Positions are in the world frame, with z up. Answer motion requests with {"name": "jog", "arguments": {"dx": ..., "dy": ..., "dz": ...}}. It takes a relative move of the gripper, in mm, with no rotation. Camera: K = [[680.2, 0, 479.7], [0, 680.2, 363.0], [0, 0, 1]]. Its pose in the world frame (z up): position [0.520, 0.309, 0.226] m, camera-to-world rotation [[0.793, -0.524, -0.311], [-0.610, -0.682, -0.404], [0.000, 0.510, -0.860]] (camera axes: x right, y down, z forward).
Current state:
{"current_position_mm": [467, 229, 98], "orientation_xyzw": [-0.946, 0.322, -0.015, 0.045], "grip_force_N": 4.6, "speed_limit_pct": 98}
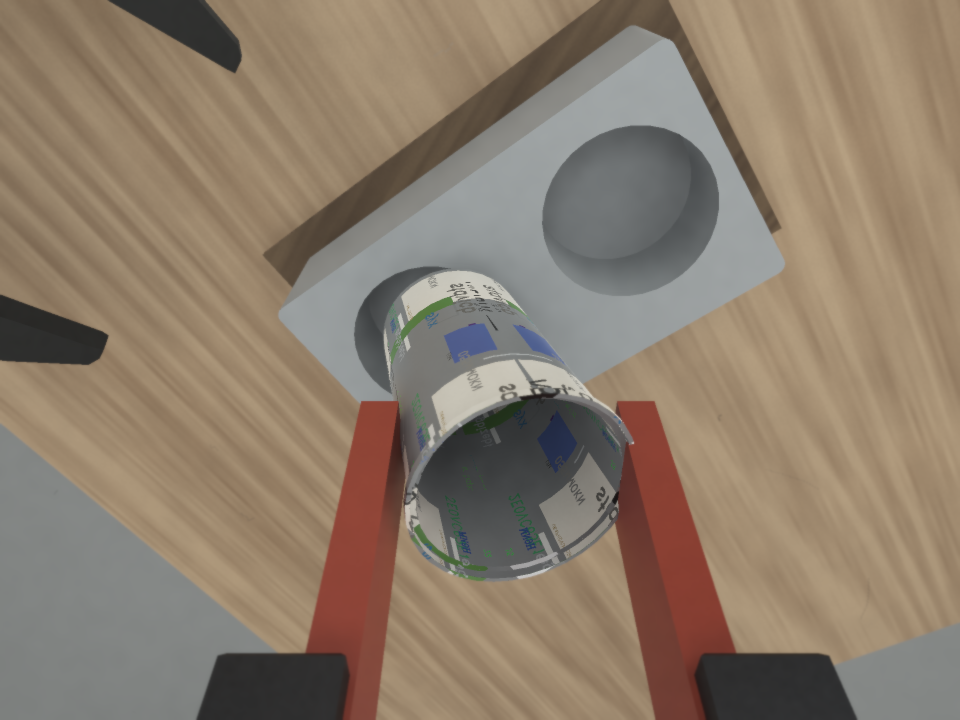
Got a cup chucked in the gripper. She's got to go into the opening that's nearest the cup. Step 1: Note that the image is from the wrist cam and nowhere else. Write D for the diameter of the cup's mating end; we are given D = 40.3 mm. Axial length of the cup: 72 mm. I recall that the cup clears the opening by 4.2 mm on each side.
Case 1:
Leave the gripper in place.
{"name": "jog", "arguments": {"dx": 0, "dy": 0, "dz": 0}}

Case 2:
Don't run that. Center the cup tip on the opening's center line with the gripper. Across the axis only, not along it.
{"name": "jog", "arguments": {"dx": -8, "dy": -1, "dz": 0}}

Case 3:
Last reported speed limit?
98%
